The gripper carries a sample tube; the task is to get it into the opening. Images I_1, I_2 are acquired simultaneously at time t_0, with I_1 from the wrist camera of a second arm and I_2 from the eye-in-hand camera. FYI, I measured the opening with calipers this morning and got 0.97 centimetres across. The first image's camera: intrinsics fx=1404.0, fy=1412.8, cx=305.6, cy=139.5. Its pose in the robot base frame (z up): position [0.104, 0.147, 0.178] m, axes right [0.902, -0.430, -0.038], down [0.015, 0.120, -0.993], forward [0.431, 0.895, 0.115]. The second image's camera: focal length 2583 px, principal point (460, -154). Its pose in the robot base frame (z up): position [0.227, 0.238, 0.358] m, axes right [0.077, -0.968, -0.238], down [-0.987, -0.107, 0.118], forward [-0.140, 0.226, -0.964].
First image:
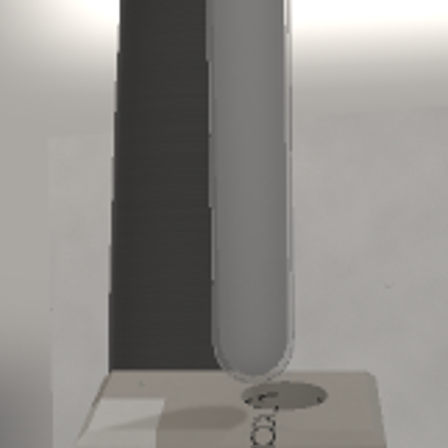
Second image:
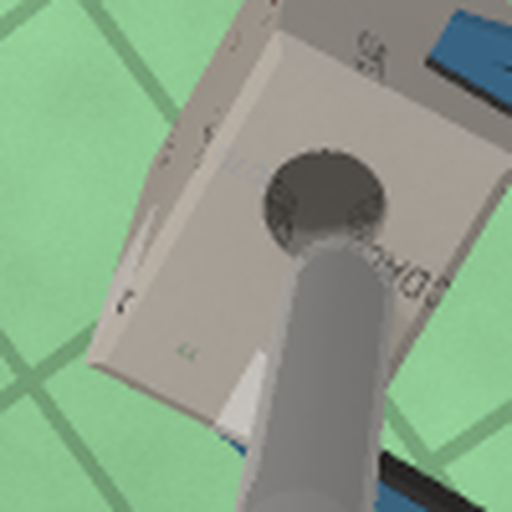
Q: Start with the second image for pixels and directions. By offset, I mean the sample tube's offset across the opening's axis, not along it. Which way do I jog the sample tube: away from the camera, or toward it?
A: toward
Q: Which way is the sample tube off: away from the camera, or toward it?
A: away
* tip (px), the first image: (254, 381)
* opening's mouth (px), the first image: (284, 395)
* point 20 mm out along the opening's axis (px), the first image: (283, 217)
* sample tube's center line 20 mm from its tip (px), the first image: (251, 198)
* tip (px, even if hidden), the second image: (342, 274)
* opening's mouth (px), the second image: (324, 208)
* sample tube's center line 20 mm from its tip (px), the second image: (325, 382)
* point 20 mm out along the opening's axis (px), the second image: (312, 308)
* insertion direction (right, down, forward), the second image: [-0.01, -0.22, 0.98]
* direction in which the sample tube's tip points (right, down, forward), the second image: [0.02, -0.22, 0.98]
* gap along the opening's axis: 3 mm
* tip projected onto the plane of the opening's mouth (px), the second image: (343, 261)
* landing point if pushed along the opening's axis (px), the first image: (254, 405)
